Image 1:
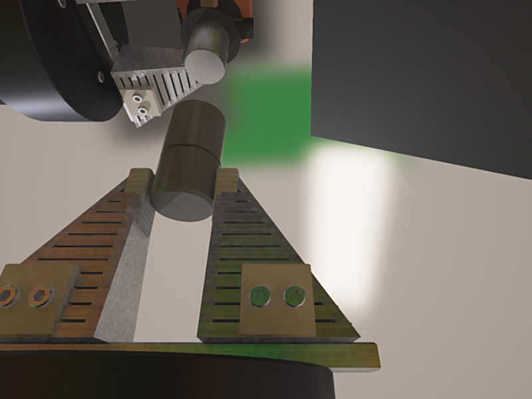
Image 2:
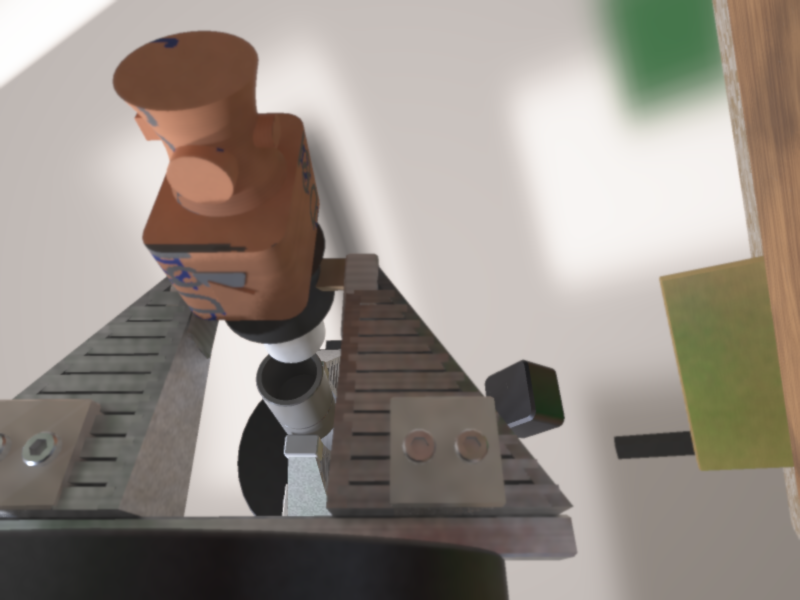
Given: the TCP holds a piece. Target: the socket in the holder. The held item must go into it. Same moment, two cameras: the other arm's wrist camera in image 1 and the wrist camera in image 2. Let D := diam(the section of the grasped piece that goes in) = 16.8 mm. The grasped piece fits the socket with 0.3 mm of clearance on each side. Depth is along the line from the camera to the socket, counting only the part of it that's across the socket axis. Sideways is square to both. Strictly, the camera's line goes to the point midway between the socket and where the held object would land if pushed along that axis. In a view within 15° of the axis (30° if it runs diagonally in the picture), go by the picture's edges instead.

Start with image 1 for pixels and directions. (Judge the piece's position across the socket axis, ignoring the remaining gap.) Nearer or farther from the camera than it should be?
nearer

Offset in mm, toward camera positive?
6.4 mm

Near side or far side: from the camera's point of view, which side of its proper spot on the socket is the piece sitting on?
Near side

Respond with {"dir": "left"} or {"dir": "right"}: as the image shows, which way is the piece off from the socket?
{"dir": "left"}
